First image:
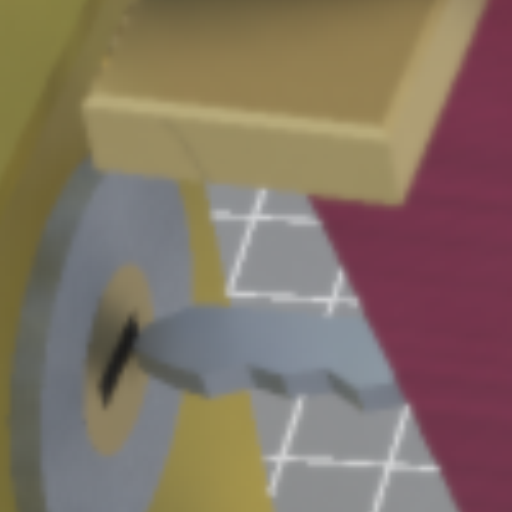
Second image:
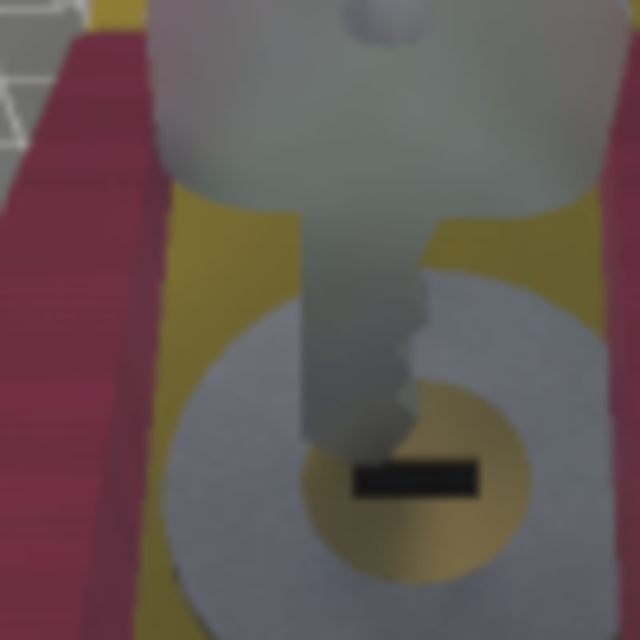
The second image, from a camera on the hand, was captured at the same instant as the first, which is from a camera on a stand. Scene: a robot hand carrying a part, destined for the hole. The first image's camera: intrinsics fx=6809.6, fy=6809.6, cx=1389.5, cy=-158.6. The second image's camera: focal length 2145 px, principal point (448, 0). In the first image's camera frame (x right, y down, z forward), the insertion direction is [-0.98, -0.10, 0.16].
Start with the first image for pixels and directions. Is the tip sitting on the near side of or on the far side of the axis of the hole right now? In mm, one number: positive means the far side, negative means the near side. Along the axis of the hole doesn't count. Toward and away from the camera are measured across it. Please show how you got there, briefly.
The first image: tip at (142, 348), hole at (118, 359)
The second image: tip at (363, 443), hole at (416, 478)
Let g be the gap along the axis, d the offset away from the first image's camera, and s the offset downward in the first image
s ≈ -0.9 mm
In the first image it looks 1.5 mm out along the axis: 0.94 g + 0.33 d = 1.5
In the second image it looks -2.9 mm across the axis (right is positive): -0.63 d + 0.77 s = -2.9
Solving: g = 0.4 mm, d = 3.5 mm
Final answer: 3.5
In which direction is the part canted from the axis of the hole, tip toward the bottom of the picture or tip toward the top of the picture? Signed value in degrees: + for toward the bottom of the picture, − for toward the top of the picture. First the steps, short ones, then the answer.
Tip at (142, 348)
10 mm back along its center line: (277, 361)
If it were straight, that would be at (283, 365)
The difference has a component of 3.6 px toward the top of the picture
At about 14.93 px/mm, that's 3.6 / 14.93 = 0.2 mm
Its tail end leans asin(0.2 / 10) = 1° that way, so its tip points toward the bottom of the picture
Final answer: 1
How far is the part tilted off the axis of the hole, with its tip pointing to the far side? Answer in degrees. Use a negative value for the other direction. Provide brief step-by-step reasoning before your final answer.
Tip at (142, 348)
10 mm back along its center line: (277, 361)
If it were straight, that would be at (283, 365)
The difference has a component of 5.5 px to the near side
At about 4.62 px/mm, that's 5.5 / 4.62 = 1.2 mm
Its tail end leans asin(1.2 / 10) = 7° that way, so its tip points to the far side
Final answer: 7
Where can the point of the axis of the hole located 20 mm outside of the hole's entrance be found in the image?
(404, 394)
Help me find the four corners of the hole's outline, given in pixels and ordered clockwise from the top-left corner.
(132, 307), (138, 334), (103, 412), (97, 385)
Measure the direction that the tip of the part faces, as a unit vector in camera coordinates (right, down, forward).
[-0.96, -0.07, 0.27]
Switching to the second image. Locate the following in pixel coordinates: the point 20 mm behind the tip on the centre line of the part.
(373, 274)
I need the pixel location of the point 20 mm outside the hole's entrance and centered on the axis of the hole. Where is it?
(410, 274)
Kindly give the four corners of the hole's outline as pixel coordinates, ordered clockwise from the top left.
(352, 457), (480, 457), (481, 499), (351, 499)
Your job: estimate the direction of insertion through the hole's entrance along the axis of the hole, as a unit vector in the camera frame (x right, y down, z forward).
[0.00, 0.67, 0.74]
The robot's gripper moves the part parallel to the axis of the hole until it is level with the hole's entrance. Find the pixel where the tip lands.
(364, 446)
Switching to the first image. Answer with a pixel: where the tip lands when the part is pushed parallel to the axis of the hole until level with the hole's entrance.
(137, 347)
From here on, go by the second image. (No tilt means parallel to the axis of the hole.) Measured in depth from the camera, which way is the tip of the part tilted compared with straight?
Away from the camera
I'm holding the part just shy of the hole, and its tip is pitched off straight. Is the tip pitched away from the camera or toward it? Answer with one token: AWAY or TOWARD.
AWAY
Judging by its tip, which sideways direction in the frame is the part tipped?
Left
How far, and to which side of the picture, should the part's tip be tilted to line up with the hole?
3° to the right
